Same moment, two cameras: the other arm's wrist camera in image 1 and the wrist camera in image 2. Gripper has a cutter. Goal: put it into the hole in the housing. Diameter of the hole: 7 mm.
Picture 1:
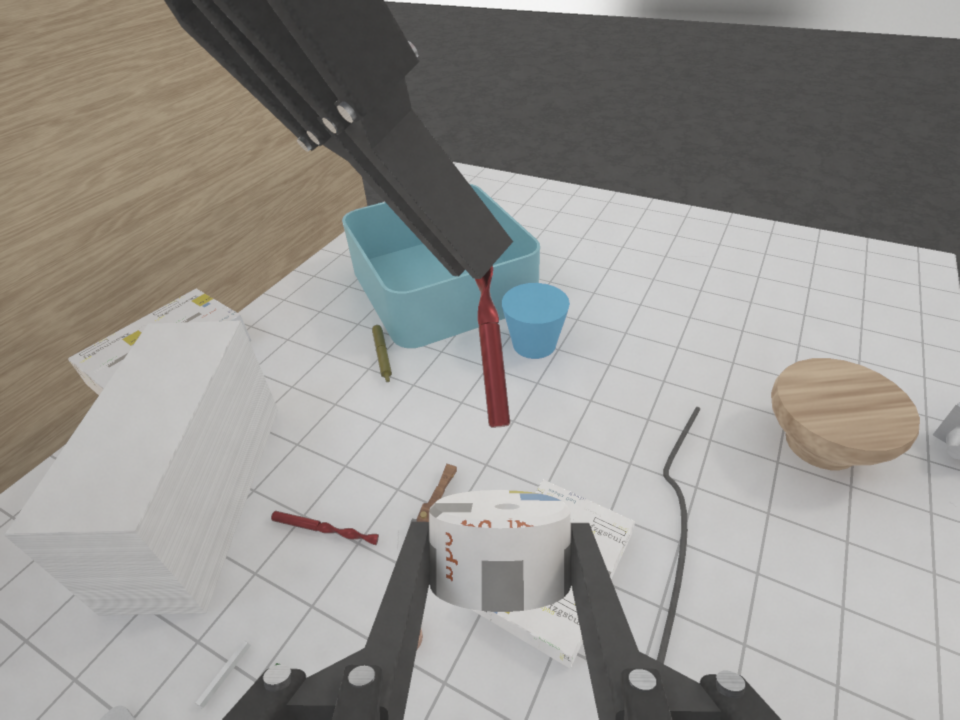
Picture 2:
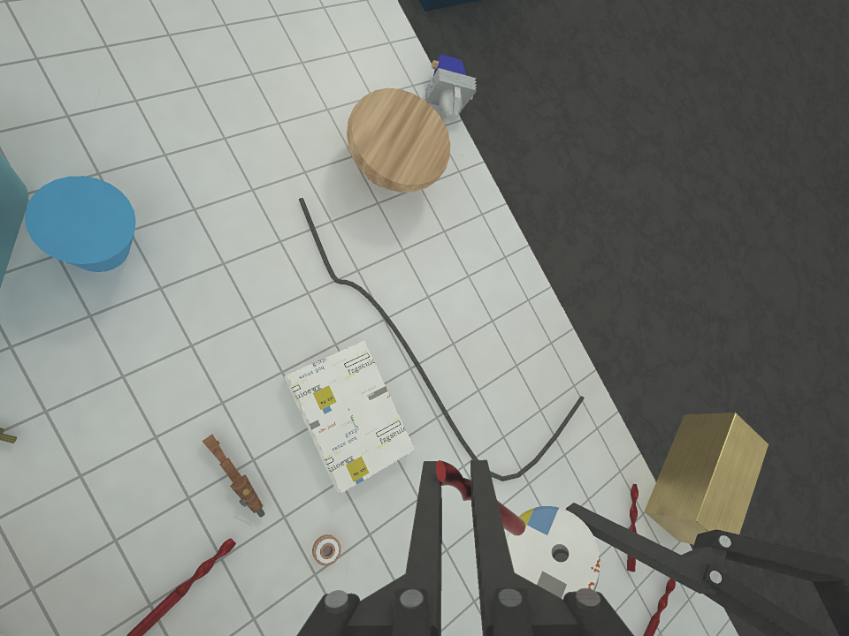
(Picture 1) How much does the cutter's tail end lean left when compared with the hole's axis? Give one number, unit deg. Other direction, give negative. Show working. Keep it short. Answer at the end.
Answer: Leading end at (499, 426)
30 mm back along its center line: (489, 330)
If it were straight, that would be at (499, 326)
The difference has a component of 10.2 px left
At about 3.28 px/mm, that's 10.2 / 3.28 = 3.1 mm
Its tail end leans asin(3.1 / 30) = 6° that way, so its leading end points right
=> +6
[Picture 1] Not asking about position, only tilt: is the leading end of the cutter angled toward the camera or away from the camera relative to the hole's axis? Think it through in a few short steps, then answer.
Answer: If it were straight, the cutter would be seen about 85° from end-on
It's seen about 95° from end-on
Its tail end leans 95 - 85 = 10° away from the camera, so its leading end points toward the camera
=> Toward
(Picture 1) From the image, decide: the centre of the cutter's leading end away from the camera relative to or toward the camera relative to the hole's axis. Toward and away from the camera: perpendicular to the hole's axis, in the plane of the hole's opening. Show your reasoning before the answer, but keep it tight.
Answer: Leading end at (499, 426), hole at (507, 506)
Gap along the axis ≈ 20.1 mm
Pushed straight in, it lands at (500, 494)
Its miss has a component of 12.3 px away from the camera
Scale that way ≈ 0.79 px/mm
Offset = 12.3 / 0.79 = 15.6 mm
=> Away
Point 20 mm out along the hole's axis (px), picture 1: (506, 432)
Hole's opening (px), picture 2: (560, 553)
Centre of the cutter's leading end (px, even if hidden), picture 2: (517, 527)
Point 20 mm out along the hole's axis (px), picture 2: (557, 542)
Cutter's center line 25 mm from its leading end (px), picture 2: (495, 510)
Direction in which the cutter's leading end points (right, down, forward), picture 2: [0.45, 0.53, 0.72]
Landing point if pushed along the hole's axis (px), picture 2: (523, 538)
